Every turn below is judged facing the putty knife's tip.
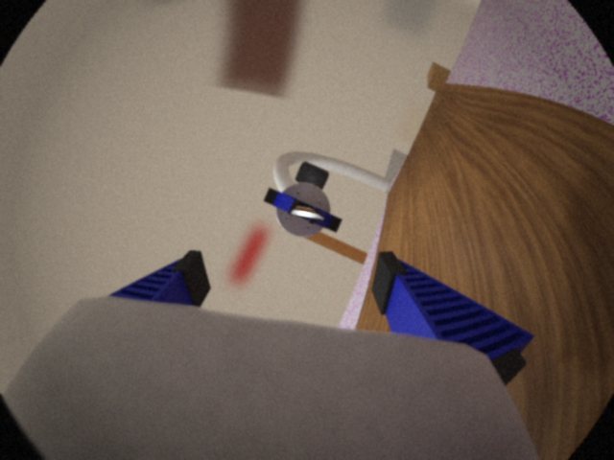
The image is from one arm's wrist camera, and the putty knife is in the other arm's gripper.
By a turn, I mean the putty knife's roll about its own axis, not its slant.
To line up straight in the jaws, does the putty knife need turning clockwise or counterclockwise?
clockwise
